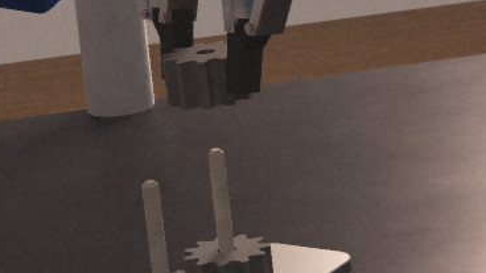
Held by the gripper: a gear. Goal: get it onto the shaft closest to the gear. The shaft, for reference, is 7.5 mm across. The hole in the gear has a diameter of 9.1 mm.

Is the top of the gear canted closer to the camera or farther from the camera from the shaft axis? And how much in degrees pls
1.0 deg closer
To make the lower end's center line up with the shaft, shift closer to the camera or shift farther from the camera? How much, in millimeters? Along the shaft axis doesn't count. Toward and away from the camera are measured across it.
Unclear from this view: probably between 5.0 mm closer and 5.0 mm farther. A closer look or another angle would help.
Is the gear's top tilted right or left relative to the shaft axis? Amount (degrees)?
1.0 deg left
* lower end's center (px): (211, 97)
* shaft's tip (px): (215, 149)
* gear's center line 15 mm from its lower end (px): (207, 66)
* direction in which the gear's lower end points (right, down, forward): [0.13, 0.98, 0.16]
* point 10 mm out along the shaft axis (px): (213, 128)
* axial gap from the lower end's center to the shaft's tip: 25.4 mm
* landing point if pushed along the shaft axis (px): (217, 150)
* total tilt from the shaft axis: 1.4 deg
